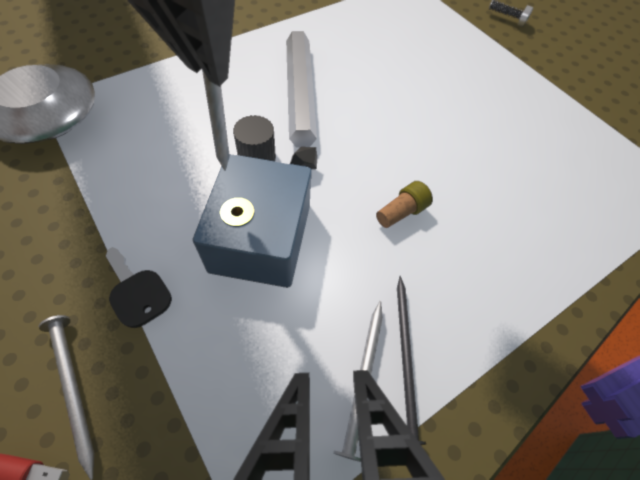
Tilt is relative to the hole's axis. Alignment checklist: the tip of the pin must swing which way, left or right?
right
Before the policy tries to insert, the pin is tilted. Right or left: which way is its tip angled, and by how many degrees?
Left, 4 degrees
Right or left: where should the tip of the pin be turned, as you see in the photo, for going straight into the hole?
right
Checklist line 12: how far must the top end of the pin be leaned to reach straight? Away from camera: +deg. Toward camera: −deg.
-3°
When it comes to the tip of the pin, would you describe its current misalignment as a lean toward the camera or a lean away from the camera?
Toward
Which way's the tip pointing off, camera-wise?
Toward the camera.
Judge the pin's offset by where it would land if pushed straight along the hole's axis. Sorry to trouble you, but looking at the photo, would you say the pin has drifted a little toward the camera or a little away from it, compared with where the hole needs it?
away
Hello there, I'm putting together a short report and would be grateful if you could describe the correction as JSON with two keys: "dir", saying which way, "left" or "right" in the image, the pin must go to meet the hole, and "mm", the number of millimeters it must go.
{"dir": "right", "mm": 1.0}
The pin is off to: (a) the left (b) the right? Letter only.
a
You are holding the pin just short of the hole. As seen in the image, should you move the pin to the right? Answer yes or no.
Yes
